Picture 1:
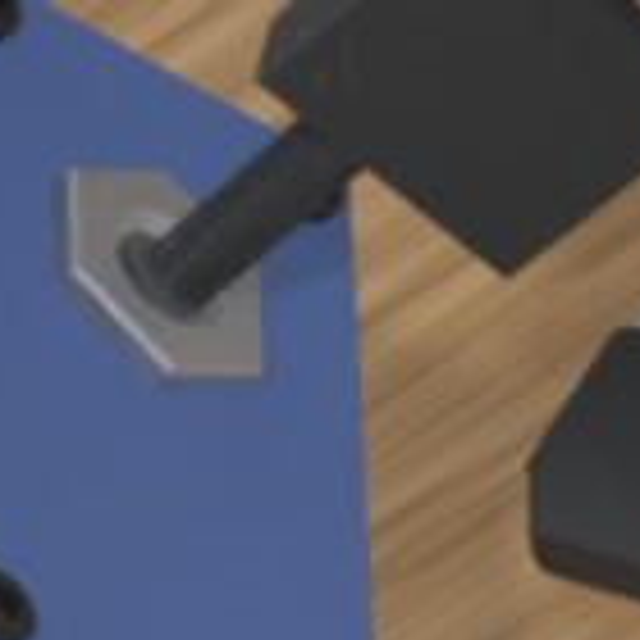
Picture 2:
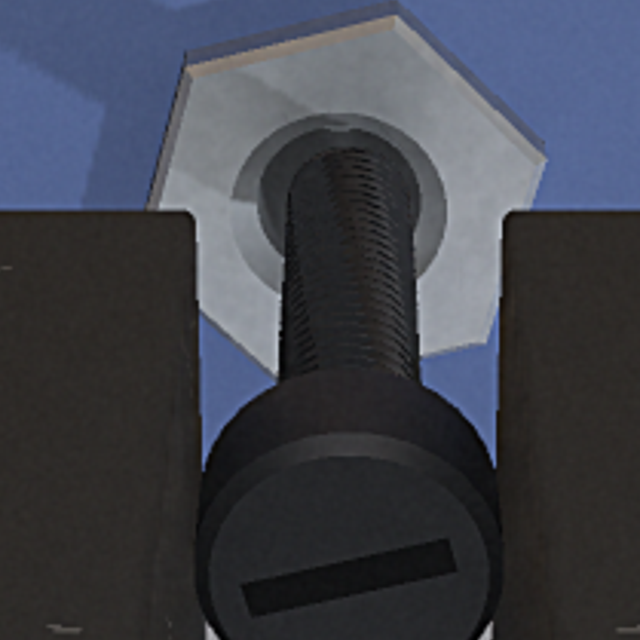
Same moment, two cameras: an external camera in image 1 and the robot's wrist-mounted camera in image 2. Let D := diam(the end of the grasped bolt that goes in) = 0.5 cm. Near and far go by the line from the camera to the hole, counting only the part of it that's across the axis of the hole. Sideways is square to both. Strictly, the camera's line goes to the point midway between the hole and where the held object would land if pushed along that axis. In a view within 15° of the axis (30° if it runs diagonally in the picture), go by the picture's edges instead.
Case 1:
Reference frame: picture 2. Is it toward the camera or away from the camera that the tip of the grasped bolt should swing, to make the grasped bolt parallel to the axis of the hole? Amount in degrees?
0°
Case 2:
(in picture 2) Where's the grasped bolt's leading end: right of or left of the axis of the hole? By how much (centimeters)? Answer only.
0.04 cm right
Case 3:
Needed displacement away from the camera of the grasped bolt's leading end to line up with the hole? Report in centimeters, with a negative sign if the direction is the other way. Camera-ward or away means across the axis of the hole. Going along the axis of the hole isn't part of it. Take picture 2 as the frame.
0.06
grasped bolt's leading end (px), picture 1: [177, 275]
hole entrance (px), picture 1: [170, 267]
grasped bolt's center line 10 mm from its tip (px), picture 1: [284, 184]
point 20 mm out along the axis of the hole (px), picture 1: [385, 82]
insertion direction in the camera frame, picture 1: [-0.69, 0.49, 0.53]
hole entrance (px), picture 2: [338, 213]
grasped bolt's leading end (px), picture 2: [349, 201]
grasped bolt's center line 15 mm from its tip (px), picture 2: [349, 378]
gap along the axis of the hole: 0.01 cm
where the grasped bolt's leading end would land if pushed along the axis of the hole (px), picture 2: [349, 200]
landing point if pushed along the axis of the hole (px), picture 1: [176, 277]
